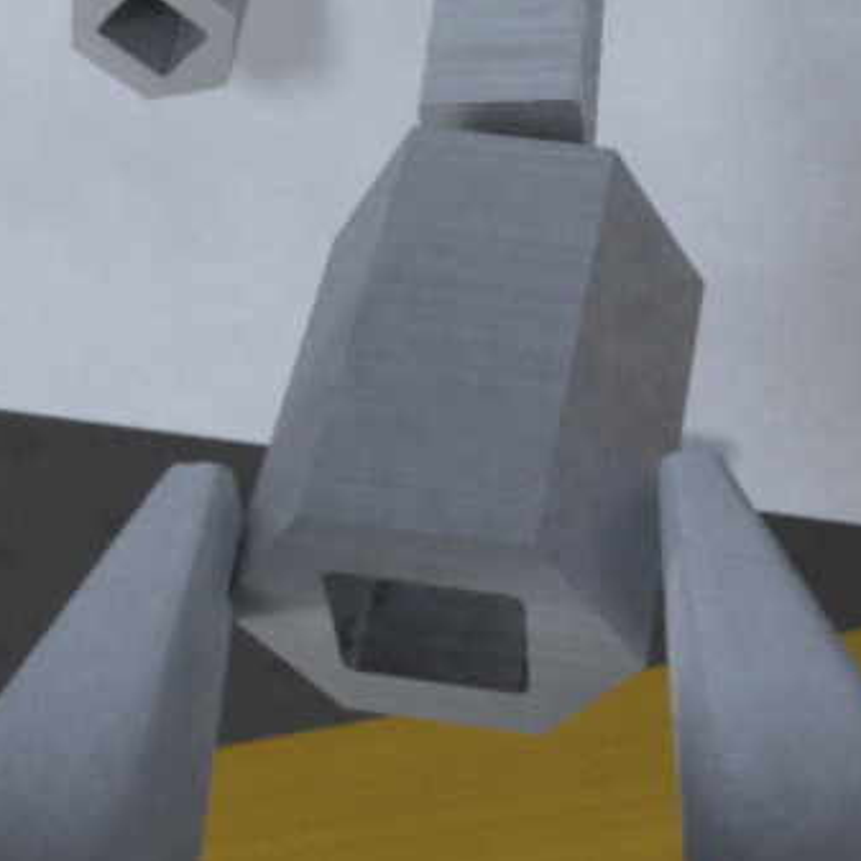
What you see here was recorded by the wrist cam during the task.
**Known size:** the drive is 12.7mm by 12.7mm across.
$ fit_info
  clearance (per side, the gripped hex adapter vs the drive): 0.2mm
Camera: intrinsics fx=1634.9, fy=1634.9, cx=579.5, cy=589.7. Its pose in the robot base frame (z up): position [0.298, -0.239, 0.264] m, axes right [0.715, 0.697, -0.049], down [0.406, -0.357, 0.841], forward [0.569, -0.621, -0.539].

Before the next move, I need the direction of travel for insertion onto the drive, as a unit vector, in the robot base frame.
[0.00, 0.00, -1.00]

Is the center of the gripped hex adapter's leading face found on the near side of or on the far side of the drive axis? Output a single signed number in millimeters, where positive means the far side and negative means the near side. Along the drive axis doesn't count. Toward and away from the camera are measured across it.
0.2

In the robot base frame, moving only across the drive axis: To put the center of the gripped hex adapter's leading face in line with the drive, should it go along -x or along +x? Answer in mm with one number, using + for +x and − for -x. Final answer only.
-1.4

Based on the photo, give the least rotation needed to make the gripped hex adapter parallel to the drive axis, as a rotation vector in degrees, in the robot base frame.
[-5, 4, 0]

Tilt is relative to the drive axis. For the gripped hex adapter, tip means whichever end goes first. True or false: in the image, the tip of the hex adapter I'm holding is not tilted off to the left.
True

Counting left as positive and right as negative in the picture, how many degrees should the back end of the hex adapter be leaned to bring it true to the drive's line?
-6°

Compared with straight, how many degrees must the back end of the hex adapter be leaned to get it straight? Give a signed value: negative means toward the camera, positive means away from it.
-2°

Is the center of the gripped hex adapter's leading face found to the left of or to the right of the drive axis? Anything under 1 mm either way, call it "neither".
Right

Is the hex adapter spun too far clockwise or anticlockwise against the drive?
clockwise

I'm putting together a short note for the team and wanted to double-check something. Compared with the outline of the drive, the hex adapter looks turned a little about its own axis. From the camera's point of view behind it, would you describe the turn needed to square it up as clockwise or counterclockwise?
Counterclockwise

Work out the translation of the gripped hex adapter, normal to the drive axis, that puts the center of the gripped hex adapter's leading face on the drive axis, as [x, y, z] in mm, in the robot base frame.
[-1.4, -0.9, 0.0]

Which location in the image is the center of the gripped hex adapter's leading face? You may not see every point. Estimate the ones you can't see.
(518, 257)

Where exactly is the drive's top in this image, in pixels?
(506, 164)

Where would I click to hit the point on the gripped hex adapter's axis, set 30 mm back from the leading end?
(441, 587)

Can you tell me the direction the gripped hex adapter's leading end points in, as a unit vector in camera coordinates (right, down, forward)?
[0.15, -0.84, 0.52]

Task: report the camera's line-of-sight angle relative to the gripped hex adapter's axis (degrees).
48 deg

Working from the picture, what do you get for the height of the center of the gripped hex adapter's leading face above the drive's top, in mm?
9.7 mm

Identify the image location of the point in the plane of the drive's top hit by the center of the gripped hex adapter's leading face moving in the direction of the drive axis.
(527, 168)

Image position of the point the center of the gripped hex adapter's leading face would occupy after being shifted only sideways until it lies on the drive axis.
(497, 253)
